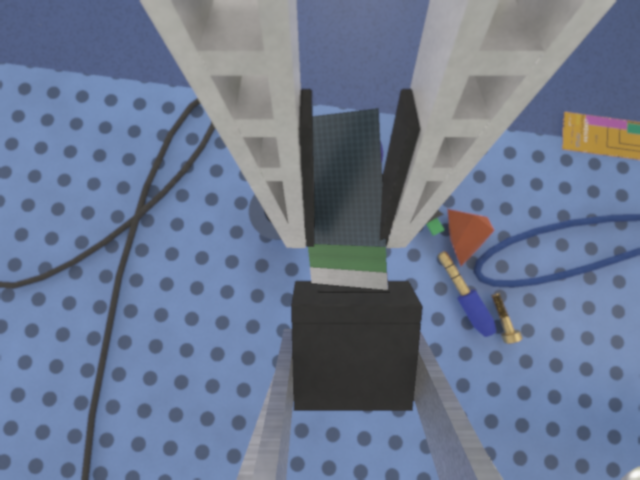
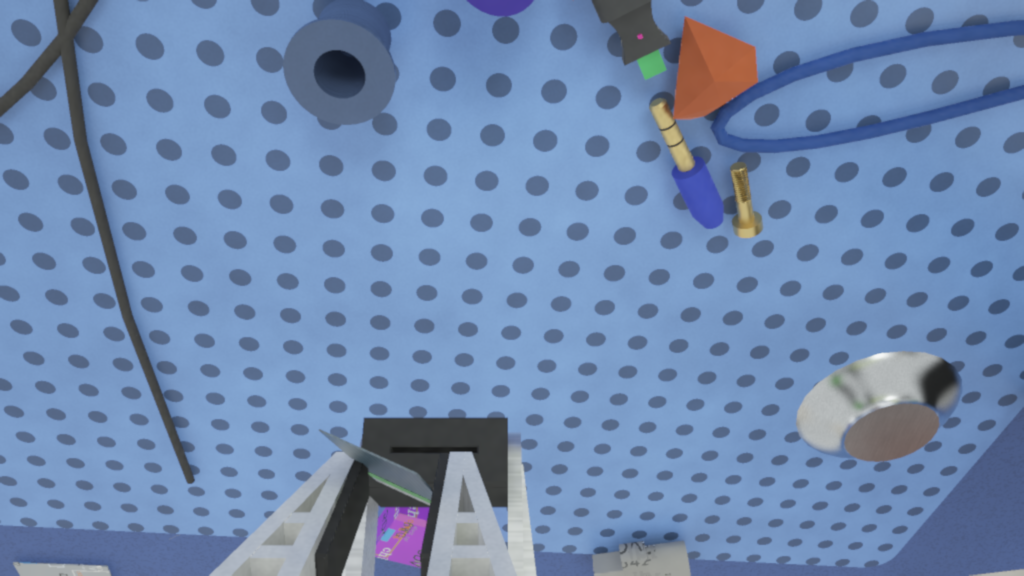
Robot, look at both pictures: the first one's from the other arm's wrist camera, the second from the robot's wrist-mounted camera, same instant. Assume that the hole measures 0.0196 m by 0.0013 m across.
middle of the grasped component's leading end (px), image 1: (348, 285)
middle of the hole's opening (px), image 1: (354, 291)
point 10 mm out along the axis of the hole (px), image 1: (355, 257)
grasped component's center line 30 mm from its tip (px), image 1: (337, 155)
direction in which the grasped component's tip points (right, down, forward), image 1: [0.10, 0.95, 0.29]
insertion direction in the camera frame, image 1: [0.00, 0.95, 0.31]
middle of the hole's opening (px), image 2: (434, 449)
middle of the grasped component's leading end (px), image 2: (415, 497)
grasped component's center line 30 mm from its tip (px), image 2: (379, 463)
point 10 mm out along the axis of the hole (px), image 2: (430, 438)
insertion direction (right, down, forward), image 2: [0.00, 0.43, 0.90]
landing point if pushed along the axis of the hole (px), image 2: (419, 503)
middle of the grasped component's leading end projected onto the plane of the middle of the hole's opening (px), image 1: (347, 313)
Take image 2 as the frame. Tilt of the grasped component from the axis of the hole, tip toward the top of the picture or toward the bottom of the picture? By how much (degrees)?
down, 1°
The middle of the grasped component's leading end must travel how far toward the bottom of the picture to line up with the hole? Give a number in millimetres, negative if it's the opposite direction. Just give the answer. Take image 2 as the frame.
-12
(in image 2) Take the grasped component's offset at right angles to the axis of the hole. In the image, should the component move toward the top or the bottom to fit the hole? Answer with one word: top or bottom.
top
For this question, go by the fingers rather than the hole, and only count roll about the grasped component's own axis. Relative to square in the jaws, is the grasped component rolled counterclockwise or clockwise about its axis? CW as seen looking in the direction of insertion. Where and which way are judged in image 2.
clockwise
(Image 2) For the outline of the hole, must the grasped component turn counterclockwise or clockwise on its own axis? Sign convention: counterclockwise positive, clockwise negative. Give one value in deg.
24
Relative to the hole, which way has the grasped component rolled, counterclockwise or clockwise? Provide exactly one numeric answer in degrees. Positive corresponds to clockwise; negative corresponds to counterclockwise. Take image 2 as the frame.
24
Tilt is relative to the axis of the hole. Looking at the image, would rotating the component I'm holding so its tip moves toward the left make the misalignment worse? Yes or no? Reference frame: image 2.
No
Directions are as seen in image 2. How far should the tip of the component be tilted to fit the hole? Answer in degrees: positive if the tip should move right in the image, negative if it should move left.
-6°
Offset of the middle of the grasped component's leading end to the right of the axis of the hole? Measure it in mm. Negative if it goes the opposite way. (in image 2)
-3
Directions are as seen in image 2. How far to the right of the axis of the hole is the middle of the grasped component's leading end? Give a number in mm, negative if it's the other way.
-3
